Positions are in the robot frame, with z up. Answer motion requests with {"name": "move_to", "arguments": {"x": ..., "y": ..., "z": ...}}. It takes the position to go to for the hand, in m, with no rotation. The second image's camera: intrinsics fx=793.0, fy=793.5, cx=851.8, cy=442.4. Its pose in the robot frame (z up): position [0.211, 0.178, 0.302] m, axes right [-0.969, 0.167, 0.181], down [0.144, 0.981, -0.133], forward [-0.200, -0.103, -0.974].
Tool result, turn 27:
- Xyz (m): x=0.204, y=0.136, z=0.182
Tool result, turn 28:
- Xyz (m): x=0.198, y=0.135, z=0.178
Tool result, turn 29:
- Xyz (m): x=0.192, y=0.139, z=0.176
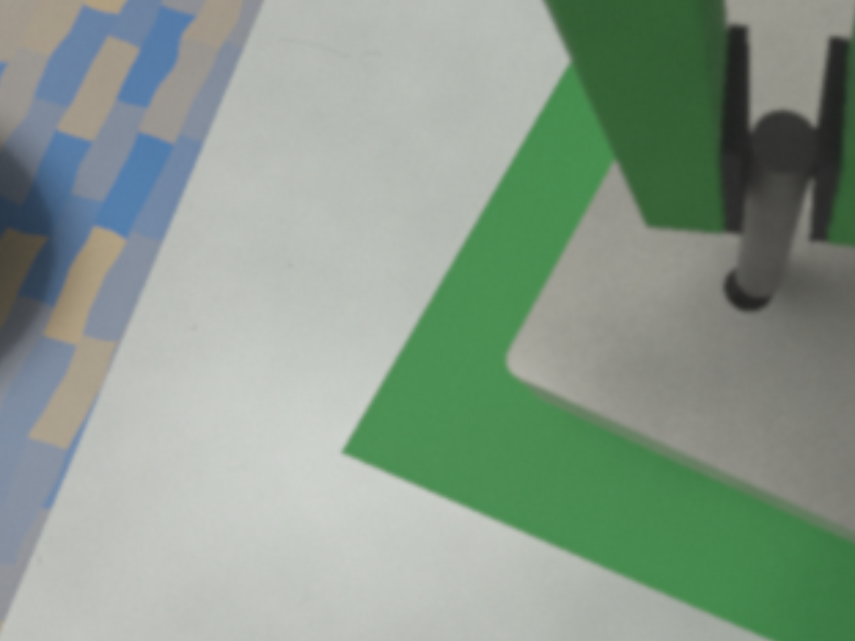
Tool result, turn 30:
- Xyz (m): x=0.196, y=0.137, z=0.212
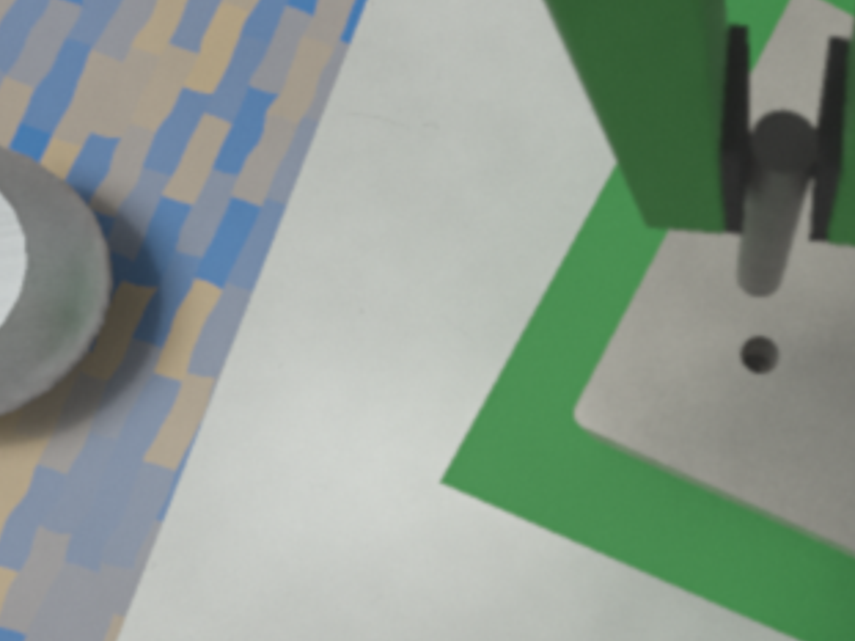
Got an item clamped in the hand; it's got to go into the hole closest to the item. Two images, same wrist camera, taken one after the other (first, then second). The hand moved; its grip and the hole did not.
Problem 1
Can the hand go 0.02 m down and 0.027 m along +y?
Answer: {"name": "move_to", "arguments": {"x": 0.196, "y": 0.164, "z": 0.192}}
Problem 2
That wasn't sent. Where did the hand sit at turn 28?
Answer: x=0.198, y=0.135, z=0.178
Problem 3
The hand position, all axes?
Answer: x=0.196, y=0.137, z=0.212
